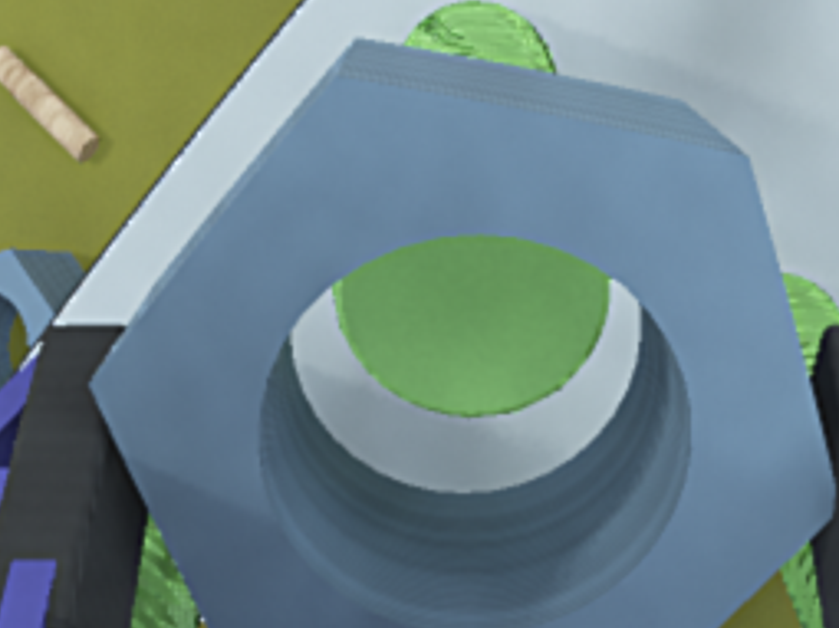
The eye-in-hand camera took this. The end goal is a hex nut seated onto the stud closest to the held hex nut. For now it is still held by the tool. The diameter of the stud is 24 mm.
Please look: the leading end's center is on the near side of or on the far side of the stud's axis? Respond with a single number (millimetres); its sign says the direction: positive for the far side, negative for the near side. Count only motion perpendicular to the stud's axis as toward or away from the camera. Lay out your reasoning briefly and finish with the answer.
Leading end at (466, 333), stud at (472, 294)
Gap along the axis ≈ 16.7 mm
Pushed straight on, it lands at (467, 257)
Its miss has a component of 36.9 px to the near side
Scale that way ≈ 11.44 px/mm
Offset = 36.9 / 11.44 = 3.2 mm
Answer: -3.2
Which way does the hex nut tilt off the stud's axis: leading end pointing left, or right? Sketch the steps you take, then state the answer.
Leading end at (466, 333)
20 mm back along its center line: (475, 444)
If it were straight, that would be at (463, 464)
The difference has a component of 12.1 px right
At about 17.58 px/mm, that's 12.1 / 17.58 = 0.7 mm
Its rear end leans asin(0.7 / 20) = 2° that way, so its leading end points left
Answer: Left
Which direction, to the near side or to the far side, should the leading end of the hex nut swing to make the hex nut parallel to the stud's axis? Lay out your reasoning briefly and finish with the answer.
If it were straight, the hex nut would be seen about 22° from end-on
It's seen about 18° from end-on
Its rear end leans 22 - 18 = 4° to the near side, so its leading end points to the far side
Answer: Near side
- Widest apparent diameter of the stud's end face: 262 px
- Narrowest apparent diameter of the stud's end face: 244 px
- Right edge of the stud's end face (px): (603, 297)
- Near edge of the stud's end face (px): (474, 168)
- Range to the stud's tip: 11.3 cm
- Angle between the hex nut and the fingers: 29°
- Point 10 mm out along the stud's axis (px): (471, 340)
